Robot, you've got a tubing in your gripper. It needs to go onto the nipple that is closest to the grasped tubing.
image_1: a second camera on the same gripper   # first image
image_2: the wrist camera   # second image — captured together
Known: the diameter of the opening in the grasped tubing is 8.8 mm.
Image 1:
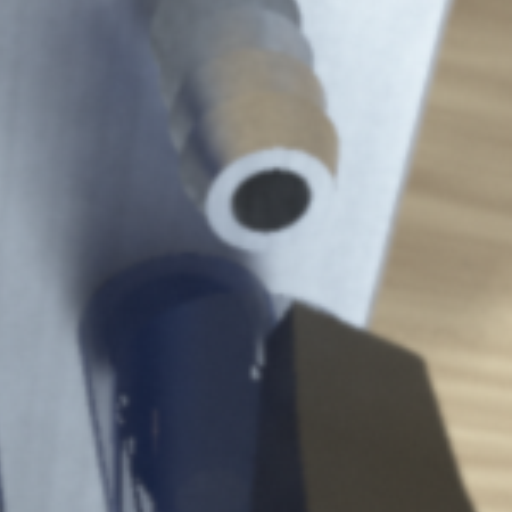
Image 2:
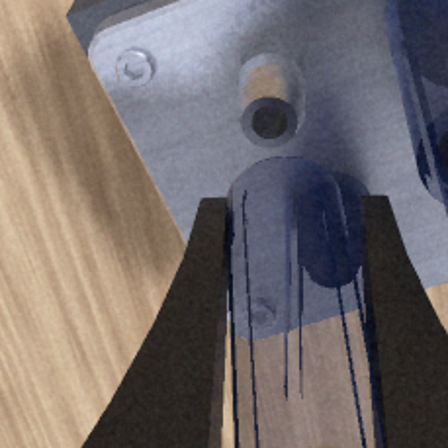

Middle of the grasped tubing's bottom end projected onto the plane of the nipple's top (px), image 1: [201, 206]
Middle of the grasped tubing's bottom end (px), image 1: [243, 384]
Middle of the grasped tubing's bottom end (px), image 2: [283, 202]
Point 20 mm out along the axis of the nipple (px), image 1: [348, 490]
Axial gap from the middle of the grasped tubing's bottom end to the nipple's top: 13 mm
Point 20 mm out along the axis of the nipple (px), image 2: [266, 212]
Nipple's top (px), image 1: [270, 201]

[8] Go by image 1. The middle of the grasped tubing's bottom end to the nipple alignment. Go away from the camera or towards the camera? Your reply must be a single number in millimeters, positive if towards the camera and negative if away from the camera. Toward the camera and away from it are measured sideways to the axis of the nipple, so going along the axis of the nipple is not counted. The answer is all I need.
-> -1

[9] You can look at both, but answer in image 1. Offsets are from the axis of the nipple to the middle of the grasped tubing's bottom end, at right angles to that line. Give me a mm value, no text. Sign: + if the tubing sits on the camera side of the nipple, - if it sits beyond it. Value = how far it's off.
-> 1
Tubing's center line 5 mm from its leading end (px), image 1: [248, 463]
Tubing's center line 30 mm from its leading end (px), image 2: [307, 415]

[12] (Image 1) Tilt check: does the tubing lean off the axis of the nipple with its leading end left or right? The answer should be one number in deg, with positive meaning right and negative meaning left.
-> 7

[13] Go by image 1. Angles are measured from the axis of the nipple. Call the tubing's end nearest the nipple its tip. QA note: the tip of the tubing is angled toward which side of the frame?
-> Right
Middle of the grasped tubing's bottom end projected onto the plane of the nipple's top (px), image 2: [283, 147]
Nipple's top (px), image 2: [269, 122]
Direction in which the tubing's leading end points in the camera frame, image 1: [-0.06, -0.75, 0.66]

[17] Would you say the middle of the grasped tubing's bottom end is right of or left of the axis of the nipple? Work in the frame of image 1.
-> Left

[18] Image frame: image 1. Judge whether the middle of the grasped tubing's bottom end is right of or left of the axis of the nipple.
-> Left

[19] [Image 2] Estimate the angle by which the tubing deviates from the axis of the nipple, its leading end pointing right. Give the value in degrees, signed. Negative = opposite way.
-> -4
